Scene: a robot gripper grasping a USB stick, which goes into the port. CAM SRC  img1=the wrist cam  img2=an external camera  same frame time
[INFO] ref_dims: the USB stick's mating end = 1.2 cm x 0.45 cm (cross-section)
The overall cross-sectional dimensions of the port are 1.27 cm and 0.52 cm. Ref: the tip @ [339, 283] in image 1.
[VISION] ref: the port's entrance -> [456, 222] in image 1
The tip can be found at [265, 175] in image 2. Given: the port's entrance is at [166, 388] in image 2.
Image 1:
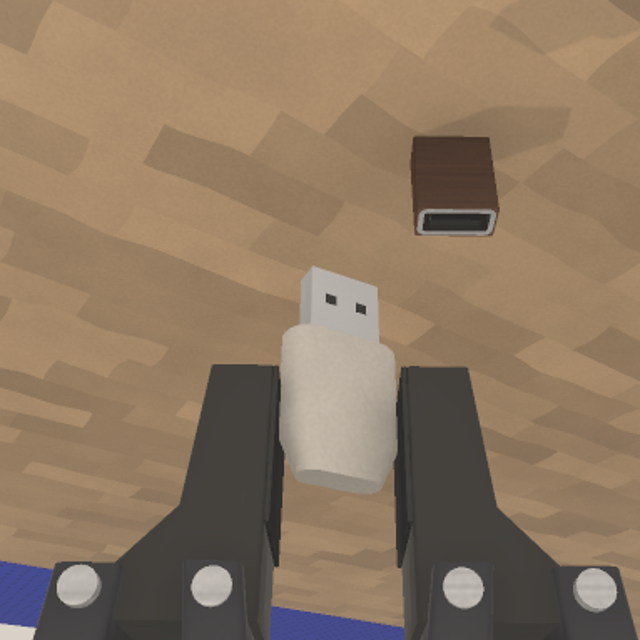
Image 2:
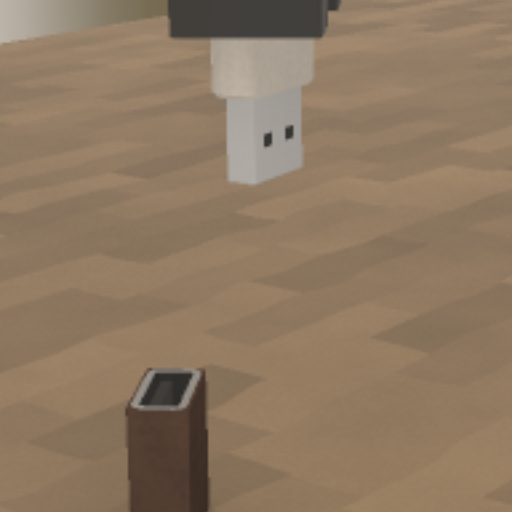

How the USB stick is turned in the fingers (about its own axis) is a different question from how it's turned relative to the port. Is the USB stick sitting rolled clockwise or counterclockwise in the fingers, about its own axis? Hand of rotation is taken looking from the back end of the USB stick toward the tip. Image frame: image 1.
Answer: Clockwise
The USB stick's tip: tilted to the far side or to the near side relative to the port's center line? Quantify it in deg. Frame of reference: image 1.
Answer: 0 degrees
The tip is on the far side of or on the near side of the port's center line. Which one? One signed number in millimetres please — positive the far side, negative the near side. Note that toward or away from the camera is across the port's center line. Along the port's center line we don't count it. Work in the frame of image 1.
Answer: -13
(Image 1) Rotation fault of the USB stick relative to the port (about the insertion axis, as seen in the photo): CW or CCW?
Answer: CW
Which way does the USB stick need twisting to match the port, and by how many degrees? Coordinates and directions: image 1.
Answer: Counterclockwise, 27°
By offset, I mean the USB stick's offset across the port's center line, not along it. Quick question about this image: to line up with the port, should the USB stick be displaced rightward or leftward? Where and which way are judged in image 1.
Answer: It should be displaced rightward.
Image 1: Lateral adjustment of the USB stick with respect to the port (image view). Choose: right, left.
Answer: Right
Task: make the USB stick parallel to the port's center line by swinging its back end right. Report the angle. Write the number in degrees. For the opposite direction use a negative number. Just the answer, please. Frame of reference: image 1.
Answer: 0
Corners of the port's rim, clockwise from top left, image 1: [424, 212], [491, 213], [486, 231], [421, 230]
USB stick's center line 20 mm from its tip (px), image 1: [339, 389]
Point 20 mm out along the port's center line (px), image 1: [464, 306]
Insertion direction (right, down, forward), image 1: [0.00, -0.84, 0.54]
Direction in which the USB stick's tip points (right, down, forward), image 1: [0.00, -0.84, 0.54]
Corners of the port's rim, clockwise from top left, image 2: [155, 371], [194, 372], [178, 407], [137, 406]
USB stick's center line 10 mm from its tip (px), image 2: [264, 103]
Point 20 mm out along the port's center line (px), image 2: [161, 239]
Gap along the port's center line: 23 mm
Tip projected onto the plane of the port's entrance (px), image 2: [268, 335]
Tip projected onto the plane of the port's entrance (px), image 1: [340, 180]
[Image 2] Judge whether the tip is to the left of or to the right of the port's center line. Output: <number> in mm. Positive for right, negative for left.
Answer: 14
